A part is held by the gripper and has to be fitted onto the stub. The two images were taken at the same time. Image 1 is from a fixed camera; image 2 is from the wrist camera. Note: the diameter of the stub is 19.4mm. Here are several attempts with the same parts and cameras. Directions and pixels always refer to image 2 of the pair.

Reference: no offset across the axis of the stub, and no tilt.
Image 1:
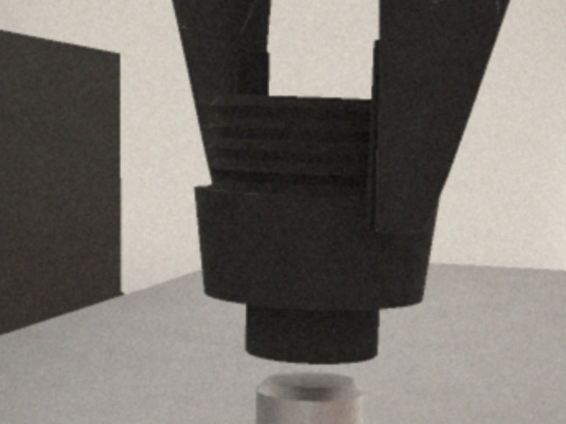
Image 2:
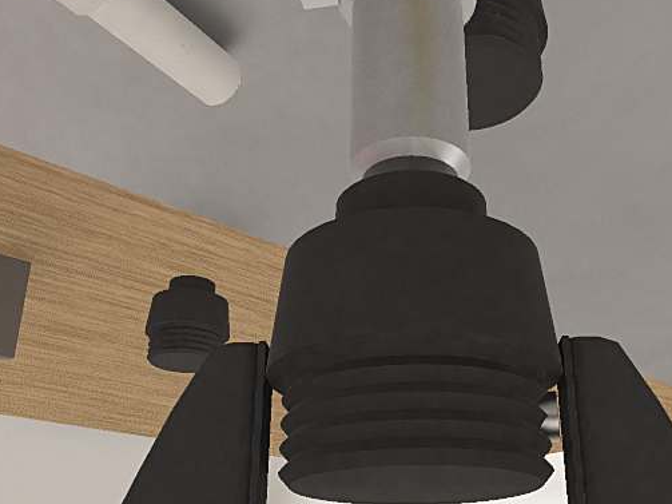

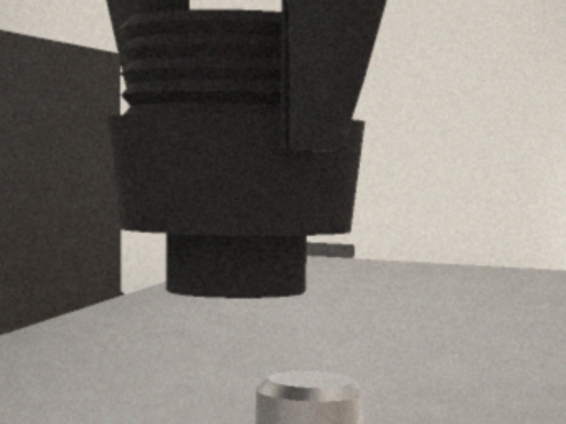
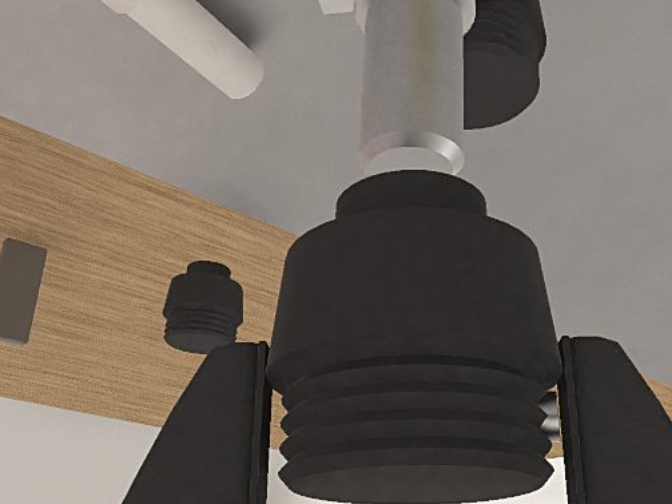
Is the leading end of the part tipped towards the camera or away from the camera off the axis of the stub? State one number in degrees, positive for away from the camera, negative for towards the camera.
0
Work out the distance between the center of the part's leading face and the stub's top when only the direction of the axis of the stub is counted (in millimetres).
16.0 mm

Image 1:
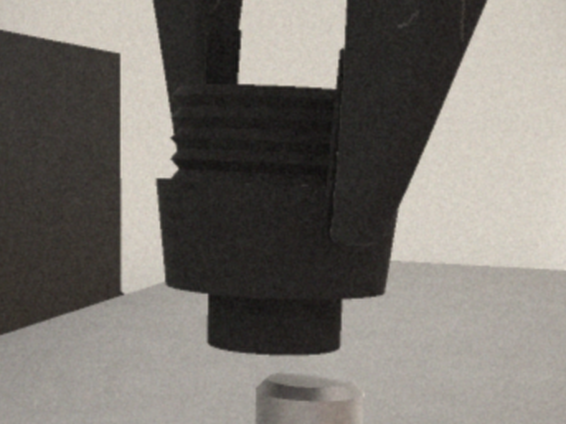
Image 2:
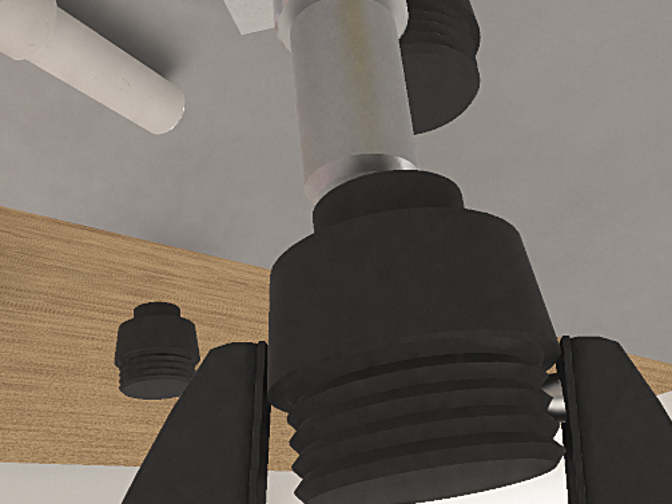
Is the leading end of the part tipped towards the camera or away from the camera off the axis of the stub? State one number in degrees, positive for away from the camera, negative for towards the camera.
-1
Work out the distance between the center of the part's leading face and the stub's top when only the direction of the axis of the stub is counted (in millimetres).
5.8 mm
